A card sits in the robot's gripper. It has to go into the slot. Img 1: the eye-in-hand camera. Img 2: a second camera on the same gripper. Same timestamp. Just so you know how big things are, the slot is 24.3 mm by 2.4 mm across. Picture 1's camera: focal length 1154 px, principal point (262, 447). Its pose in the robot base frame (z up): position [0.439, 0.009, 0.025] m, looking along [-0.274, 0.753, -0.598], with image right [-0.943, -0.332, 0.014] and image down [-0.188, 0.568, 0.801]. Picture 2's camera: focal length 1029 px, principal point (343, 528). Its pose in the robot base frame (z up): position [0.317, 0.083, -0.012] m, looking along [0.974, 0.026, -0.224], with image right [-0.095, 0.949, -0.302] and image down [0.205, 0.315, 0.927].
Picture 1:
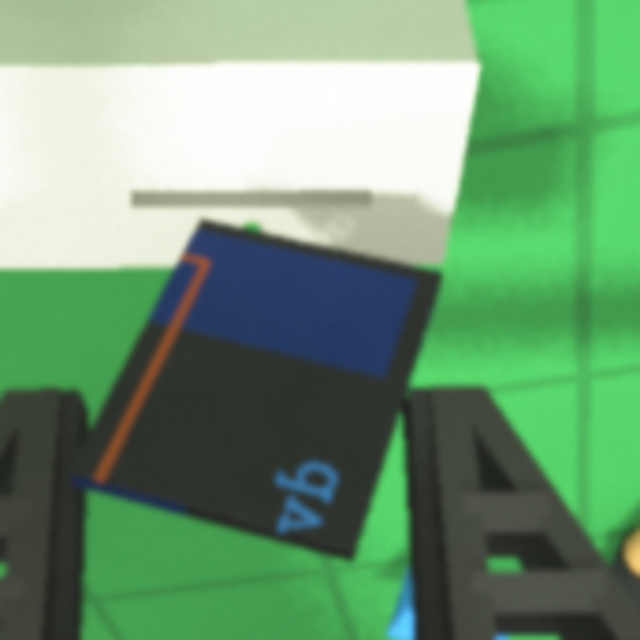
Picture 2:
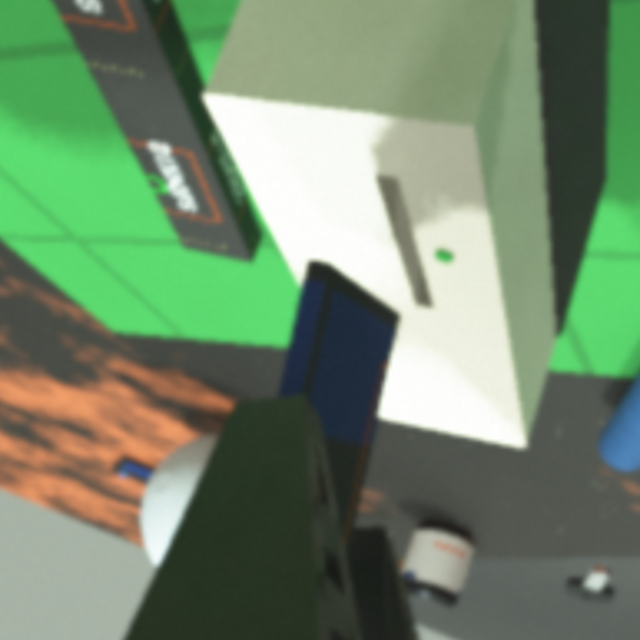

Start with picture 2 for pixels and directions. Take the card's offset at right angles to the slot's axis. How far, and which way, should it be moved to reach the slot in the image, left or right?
3.2 mm right
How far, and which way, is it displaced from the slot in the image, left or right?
3.2 mm left
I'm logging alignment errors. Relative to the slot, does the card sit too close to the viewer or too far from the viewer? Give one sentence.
It sits too close to the viewer.
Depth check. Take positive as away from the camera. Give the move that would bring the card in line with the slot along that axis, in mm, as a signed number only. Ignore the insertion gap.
+5.7
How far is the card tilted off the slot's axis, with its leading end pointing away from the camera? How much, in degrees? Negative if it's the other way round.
-18
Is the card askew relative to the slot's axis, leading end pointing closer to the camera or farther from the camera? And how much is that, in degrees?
Closer, 18°
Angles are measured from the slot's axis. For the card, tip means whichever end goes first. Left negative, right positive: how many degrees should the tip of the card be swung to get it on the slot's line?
6°
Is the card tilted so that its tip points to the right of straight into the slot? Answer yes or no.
no
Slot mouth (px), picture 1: (251, 198)
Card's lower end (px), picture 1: (319, 250)
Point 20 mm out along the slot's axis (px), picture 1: (253, 347)
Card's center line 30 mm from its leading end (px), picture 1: (216, 497)
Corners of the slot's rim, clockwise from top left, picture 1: (129, 190), (372, 188), (371, 206), (131, 208)
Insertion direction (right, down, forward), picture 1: [-0.01, -0.80, 0.60]
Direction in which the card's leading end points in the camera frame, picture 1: [0.31, -0.76, 0.57]
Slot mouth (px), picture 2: (407, 248)
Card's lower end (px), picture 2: (360, 288)
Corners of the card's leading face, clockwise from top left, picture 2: (307, 256), (330, 260), (402, 313), (383, 310)
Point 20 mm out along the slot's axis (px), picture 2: (348, 425)
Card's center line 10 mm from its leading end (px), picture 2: (337, 391)
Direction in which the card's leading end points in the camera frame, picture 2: [0.22, -0.97, -0.08]
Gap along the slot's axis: 8.6 mm
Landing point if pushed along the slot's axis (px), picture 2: (386, 210)
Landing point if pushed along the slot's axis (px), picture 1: (315, 190)
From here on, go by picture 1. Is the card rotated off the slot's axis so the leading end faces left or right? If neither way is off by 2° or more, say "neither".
Right
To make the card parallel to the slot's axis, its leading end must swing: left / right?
Left
